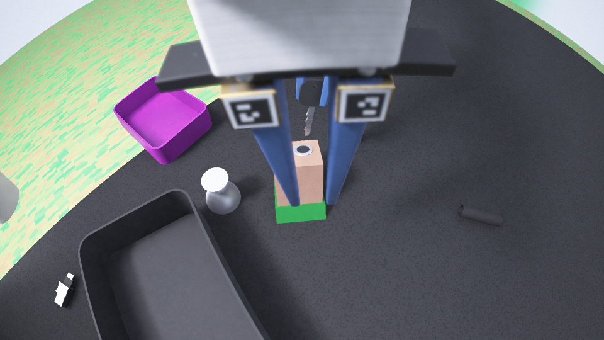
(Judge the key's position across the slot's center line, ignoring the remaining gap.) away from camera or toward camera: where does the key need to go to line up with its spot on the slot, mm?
toward camera, 5.5 mm
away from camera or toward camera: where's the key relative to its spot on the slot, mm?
away from camera, 5.5 mm
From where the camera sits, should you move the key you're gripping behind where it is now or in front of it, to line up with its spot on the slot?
In front
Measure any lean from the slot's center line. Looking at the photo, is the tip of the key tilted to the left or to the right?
To the left.
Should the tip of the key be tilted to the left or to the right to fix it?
The tip should be tilted to the right.
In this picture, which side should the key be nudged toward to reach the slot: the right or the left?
It should be nudged toward the left.
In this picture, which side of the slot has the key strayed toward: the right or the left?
It has strayed toward the right.
